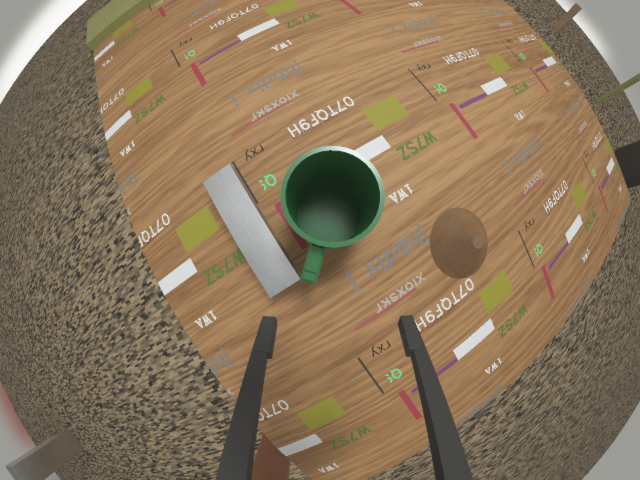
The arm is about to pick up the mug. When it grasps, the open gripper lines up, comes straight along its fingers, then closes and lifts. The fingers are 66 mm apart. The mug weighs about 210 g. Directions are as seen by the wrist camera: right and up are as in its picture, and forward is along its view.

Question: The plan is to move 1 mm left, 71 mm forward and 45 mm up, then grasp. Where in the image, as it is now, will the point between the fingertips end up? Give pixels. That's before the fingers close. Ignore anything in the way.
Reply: (331, 237)

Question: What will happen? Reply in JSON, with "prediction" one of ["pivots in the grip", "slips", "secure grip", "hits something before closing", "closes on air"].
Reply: {"prediction": "secure grip"}

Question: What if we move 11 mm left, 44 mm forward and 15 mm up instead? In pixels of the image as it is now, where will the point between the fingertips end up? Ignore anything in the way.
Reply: (318, 280)

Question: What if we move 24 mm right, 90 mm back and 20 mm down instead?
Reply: (448, 477)
